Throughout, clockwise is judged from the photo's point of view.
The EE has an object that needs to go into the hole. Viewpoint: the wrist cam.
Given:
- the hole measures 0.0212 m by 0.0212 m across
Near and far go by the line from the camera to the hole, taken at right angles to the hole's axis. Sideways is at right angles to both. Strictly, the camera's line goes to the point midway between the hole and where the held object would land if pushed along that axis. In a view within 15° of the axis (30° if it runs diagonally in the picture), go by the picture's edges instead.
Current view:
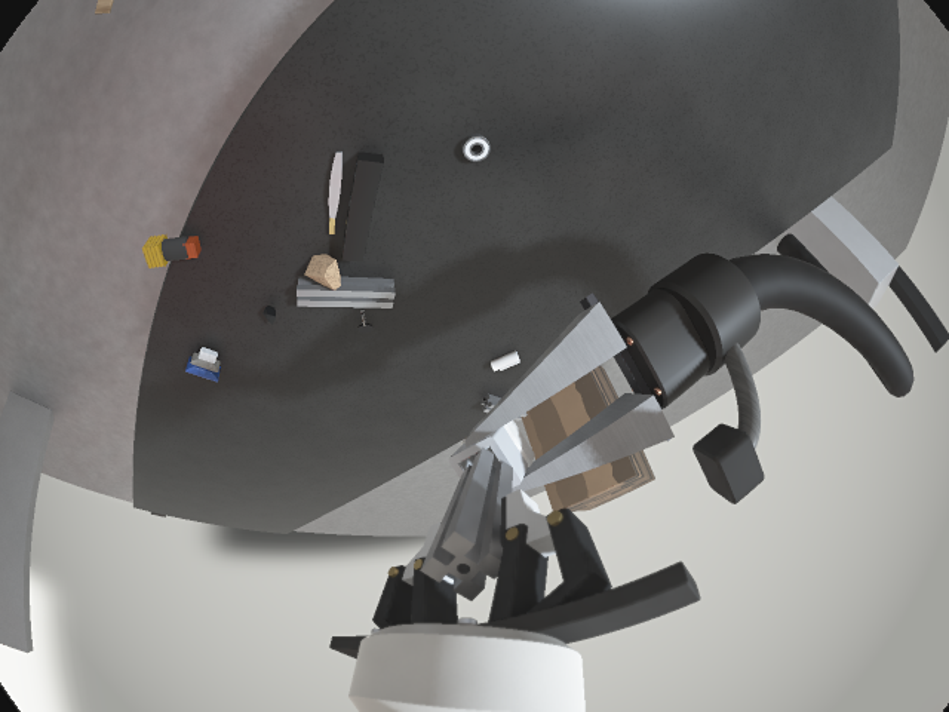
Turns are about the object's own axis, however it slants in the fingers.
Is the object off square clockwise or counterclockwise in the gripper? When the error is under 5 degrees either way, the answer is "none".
counterclockwise

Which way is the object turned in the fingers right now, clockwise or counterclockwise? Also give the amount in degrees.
counterclockwise, 22 degrees

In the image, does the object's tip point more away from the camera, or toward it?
away
